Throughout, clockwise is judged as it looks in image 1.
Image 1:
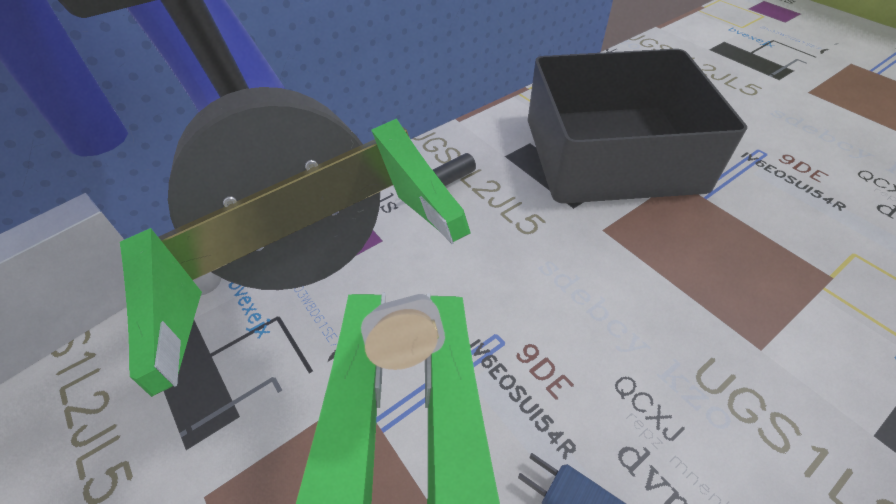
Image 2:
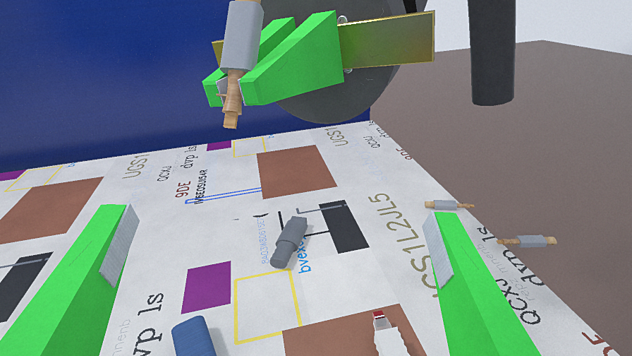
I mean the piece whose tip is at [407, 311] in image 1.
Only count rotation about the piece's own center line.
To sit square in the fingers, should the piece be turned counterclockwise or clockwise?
Clockwise
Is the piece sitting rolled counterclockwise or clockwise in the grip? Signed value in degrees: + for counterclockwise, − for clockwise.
16
